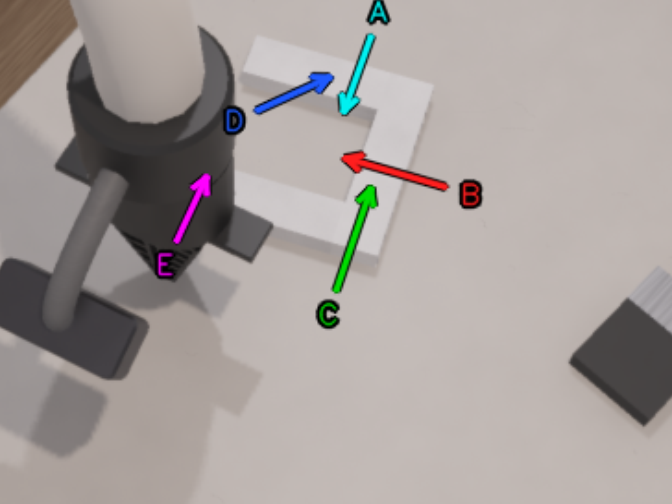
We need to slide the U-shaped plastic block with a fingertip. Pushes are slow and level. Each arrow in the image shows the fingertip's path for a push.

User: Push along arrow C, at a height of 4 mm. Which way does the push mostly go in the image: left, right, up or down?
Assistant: up

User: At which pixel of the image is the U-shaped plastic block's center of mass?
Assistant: (330, 152)

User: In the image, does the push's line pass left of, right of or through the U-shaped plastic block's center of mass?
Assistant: Right of it

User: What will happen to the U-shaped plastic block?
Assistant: It slides, and turns counterclockwise by about 15° (seen from above).
